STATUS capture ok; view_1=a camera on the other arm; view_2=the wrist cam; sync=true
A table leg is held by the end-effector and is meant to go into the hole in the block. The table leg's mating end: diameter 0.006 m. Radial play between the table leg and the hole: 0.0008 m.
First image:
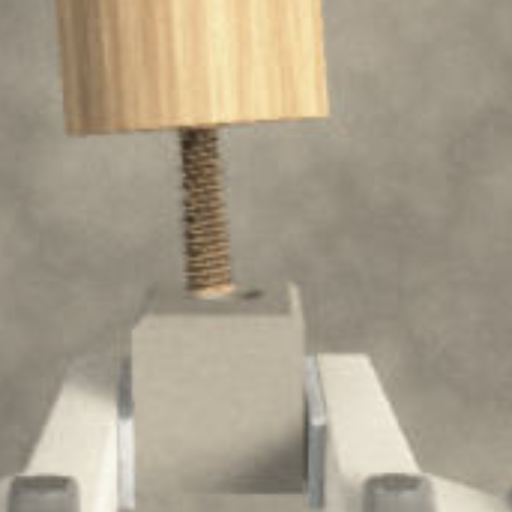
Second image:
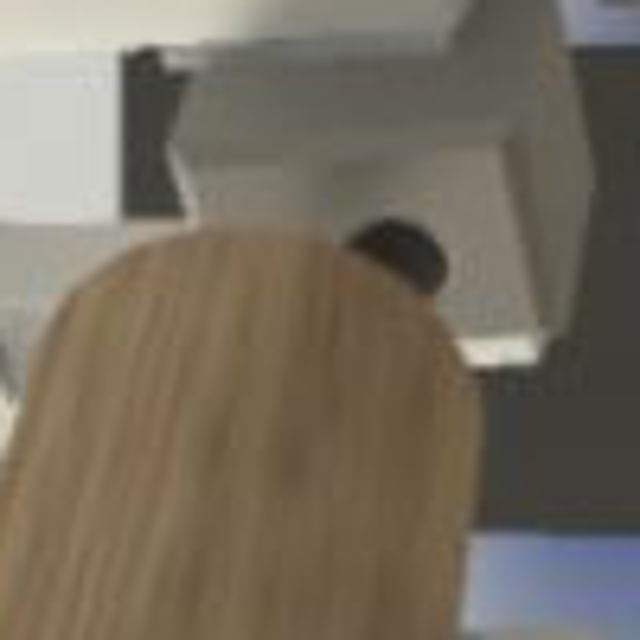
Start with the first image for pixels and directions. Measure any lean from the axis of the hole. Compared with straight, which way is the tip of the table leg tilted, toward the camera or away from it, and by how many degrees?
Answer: Toward the camera, 5°
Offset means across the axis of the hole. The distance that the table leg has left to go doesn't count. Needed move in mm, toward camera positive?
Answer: -7.3 mm
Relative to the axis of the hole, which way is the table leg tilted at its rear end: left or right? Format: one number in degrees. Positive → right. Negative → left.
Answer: -4
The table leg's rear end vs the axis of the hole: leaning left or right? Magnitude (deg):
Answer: 4° left
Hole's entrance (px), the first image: (229, 293)
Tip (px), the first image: (209, 291)
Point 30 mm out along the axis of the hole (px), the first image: (229, 44)
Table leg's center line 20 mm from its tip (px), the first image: (196, 119)
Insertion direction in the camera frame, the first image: [0.00, 0.99, 0.17]
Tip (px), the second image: (286, 260)
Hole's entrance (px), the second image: (396, 263)
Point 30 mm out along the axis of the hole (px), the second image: (323, 551)
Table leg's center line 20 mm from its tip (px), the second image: (252, 425)
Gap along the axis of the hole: 1.7 mm
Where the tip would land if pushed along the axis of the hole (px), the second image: (290, 245)
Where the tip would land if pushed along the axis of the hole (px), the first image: (209, 305)
